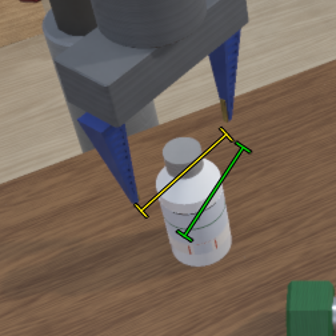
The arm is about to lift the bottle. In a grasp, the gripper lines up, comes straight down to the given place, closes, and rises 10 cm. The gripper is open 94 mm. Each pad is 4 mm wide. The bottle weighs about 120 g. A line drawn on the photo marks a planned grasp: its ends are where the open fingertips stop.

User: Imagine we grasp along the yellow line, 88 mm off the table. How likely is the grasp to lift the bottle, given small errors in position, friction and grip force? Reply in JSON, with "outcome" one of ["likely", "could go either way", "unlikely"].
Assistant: {"outcome": "likely"}
